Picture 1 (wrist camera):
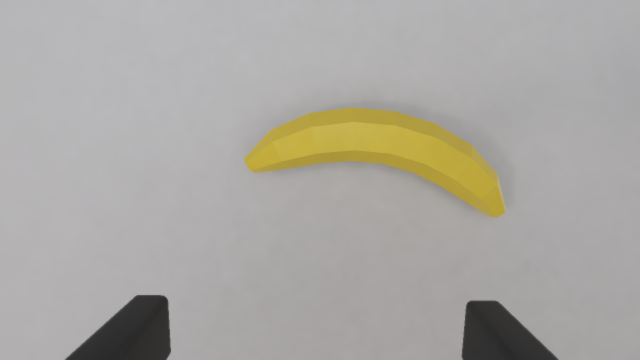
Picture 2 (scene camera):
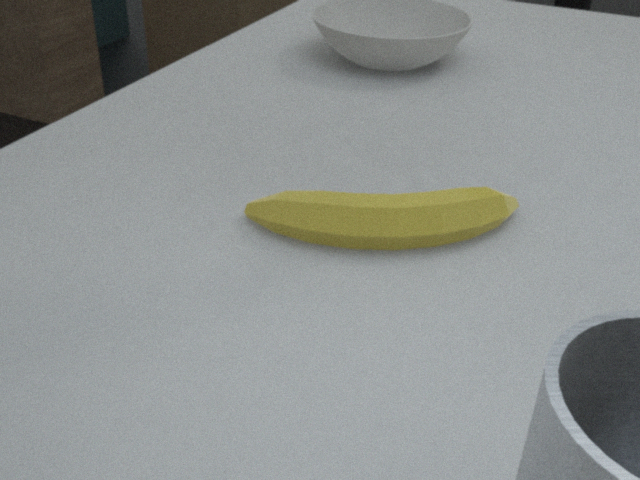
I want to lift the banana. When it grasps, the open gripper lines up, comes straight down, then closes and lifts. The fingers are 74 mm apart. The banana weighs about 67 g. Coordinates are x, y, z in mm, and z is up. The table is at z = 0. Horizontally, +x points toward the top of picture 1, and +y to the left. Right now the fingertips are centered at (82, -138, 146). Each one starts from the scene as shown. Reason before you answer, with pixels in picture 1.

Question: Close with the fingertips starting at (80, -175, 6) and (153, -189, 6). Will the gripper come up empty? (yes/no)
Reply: Open fingertips: (382, 203) and (411, 77)
Their height above the table: 6 mm
Way in: clear.
The fingers overlap it by 20 mm from their tips.
Width at the pads: 30 mm
Once gripped, the pads press on it head-on.
Weight: about 67 g
Center of mass: (385, 150), 8 mm horizontally from the middle of where it's gripped
The pads can hold that.
Answer: no

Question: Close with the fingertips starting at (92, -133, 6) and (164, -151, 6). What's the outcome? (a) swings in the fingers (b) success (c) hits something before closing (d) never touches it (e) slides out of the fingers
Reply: Open fingertips: (310, 184) and (342, 57)
Their height above the table: 6 mm
Way in: clear.
The fingers overlap it by 19 mm from their tips.
Width at the pads: 33 mm
Once gripped, the pads press on it about 10° from head-on.
Weight: about 67 g
Center of mass: (385, 150), 38 mm horizontally from the middle of where it's gripped
The pads can hold that.
Answer: b

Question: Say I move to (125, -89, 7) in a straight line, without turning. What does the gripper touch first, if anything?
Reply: Path of the gripper's tip: (316, 328) to (234, 128)
Height above the table: 146 mm to 7 mm
After 133 mm, a finger hits the banana at (326, 129).
Answer: The banana
